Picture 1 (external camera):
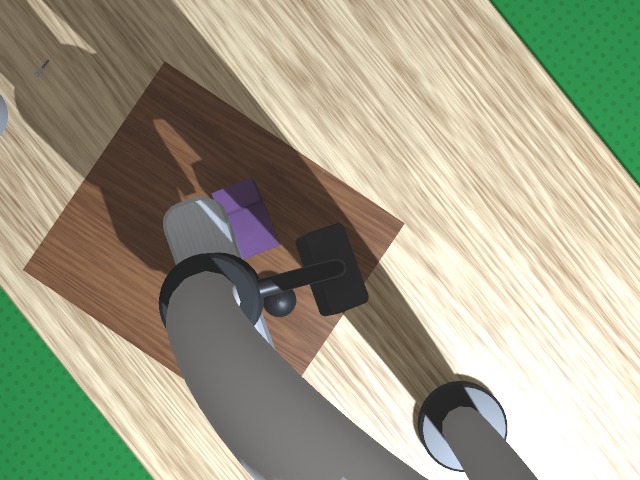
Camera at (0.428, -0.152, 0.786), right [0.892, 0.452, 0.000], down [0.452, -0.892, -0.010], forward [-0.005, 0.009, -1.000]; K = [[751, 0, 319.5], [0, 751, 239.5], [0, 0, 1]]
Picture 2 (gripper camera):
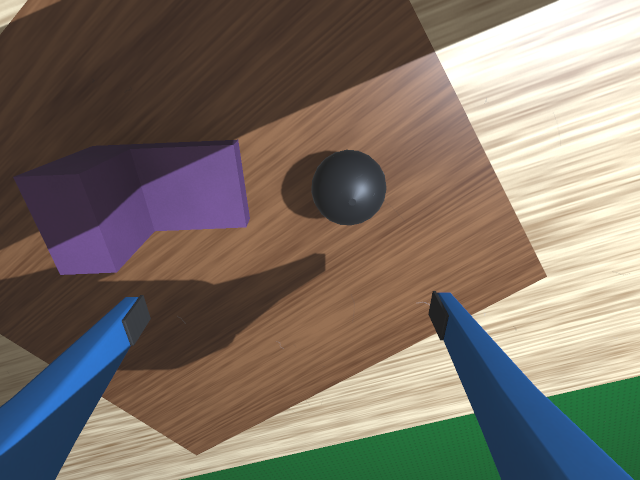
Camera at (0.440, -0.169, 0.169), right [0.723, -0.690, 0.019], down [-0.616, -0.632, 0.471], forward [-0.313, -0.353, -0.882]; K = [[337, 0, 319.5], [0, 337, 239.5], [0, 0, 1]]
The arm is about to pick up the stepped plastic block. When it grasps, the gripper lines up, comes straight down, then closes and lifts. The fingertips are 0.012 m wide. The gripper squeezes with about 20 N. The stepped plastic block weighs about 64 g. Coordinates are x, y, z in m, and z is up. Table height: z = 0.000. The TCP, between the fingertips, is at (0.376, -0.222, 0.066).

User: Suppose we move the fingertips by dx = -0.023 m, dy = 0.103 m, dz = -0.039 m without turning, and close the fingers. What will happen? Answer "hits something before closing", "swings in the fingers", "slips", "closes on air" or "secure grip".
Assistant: closes on air

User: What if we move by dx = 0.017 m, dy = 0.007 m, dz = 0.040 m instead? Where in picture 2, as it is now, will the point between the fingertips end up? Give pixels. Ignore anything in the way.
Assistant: (308, 352)

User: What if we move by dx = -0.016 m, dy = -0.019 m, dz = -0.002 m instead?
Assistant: (296, 348)

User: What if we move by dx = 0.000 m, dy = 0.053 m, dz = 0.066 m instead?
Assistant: (23, 382)
